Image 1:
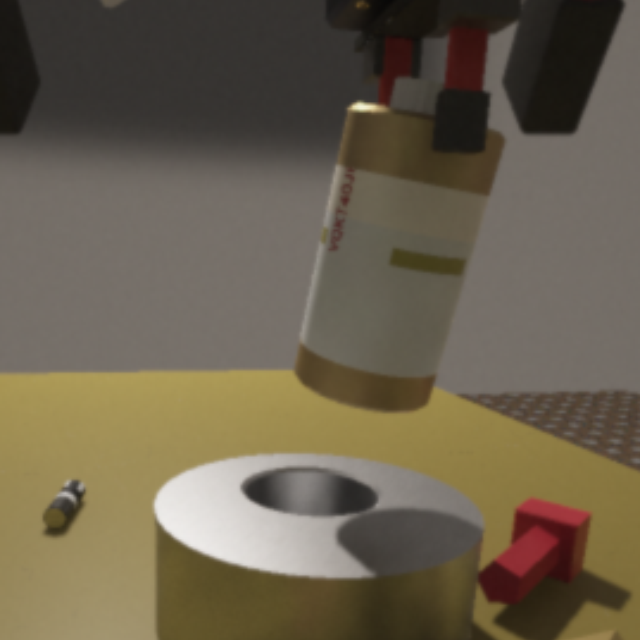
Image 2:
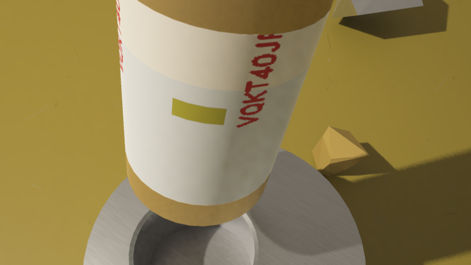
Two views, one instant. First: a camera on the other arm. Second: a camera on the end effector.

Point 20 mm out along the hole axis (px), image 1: (313, 449)
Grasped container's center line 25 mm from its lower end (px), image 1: (373, 335)
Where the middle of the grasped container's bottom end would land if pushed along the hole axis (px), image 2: (205, 214)
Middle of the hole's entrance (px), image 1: (311, 489)
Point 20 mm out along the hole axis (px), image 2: (190, 233)

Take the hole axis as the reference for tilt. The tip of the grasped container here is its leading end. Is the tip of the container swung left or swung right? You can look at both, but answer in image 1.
It's swung left.

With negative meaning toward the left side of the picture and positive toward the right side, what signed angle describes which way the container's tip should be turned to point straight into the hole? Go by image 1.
+9°
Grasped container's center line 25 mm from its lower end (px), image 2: (204, 128)
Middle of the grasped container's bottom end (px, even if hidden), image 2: (198, 166)
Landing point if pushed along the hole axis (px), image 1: (352, 491)
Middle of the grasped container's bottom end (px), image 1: (360, 387)

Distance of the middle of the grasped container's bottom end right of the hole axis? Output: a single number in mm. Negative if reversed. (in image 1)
+20

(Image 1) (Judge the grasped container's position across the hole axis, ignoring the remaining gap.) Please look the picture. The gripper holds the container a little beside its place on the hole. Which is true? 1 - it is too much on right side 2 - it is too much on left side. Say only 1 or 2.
1
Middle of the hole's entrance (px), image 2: (194, 247)

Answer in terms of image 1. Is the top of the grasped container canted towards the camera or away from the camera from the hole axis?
Towards

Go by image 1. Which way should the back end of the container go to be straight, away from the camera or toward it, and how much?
Away from the camera, 7 degrees.

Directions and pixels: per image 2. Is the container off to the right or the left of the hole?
It's off to the right.
